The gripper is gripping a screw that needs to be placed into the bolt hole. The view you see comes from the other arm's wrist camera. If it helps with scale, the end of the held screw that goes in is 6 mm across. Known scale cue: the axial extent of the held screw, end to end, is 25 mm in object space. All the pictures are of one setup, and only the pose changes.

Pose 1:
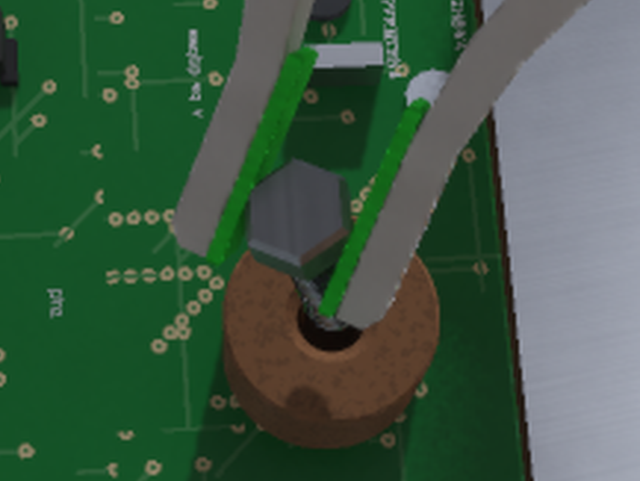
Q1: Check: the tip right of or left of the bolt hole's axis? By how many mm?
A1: 0 mm
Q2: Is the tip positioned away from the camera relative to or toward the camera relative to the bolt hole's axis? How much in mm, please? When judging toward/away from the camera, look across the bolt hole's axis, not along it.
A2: 0 mm

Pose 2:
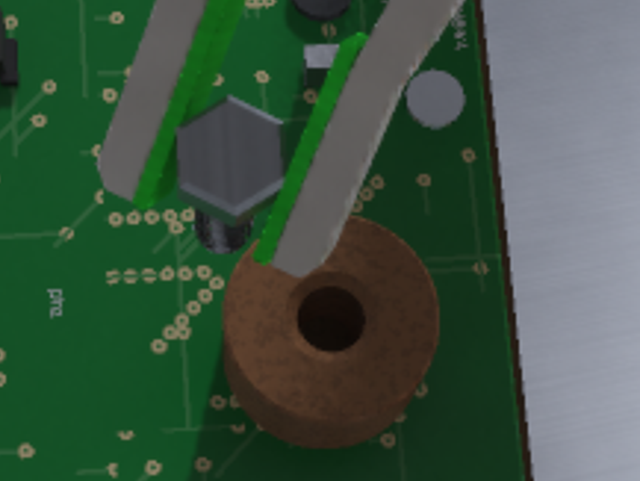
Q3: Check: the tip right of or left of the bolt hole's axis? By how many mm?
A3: left, 12 mm
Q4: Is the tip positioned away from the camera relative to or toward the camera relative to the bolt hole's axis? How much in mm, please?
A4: away, 4 mm
